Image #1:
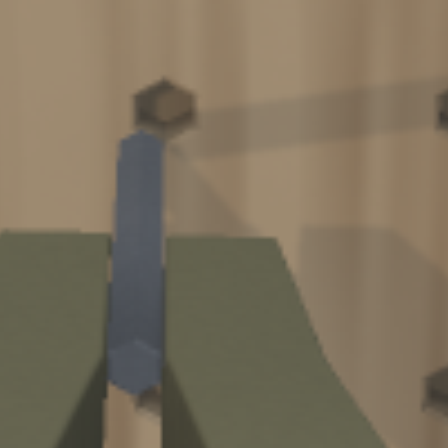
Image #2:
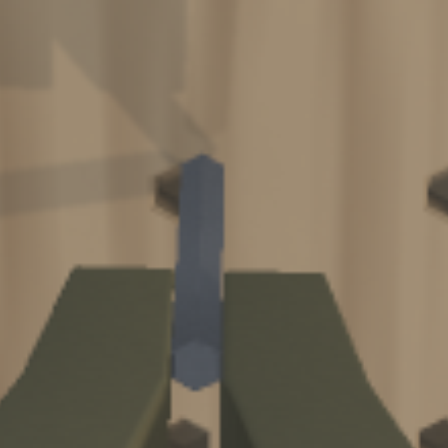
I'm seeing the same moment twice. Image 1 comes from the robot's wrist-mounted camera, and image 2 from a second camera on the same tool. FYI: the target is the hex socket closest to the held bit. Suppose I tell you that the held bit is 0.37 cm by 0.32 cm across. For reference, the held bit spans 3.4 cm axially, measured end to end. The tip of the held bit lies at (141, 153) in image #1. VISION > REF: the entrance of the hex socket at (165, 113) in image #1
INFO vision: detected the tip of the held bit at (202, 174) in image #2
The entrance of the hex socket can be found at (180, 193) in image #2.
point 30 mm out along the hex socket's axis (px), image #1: (164, 290)
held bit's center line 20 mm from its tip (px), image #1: (137, 269)
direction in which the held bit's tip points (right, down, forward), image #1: [-0.01, -0.38, 0.92]
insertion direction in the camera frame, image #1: [-0.01, -0.38, 0.92]
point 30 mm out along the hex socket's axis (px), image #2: (171, 358)
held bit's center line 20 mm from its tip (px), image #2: (199, 278)
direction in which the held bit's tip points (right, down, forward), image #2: [-0.01, -0.38, 0.92]
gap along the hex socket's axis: 2 mm
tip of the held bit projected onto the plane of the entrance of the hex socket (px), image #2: (202, 166)
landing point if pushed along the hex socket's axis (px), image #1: (141, 143)
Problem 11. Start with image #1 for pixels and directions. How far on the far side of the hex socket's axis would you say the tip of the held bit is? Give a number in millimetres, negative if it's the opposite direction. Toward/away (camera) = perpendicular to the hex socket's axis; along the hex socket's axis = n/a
2
